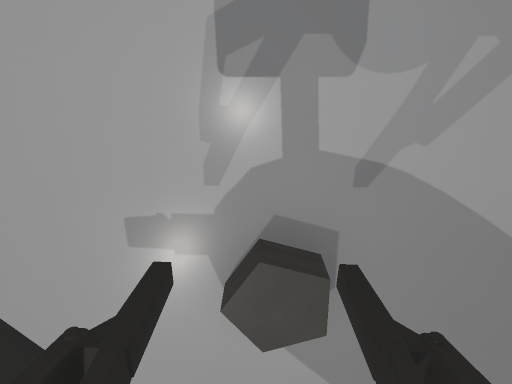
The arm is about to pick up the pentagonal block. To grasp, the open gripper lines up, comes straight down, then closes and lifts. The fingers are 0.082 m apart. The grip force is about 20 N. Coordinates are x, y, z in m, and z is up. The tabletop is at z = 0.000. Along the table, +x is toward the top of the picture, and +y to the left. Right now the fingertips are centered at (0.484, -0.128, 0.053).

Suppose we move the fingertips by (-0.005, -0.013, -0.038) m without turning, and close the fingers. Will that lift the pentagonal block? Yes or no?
No

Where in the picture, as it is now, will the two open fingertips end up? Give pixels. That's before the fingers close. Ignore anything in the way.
(210, 242) and (340, 244)
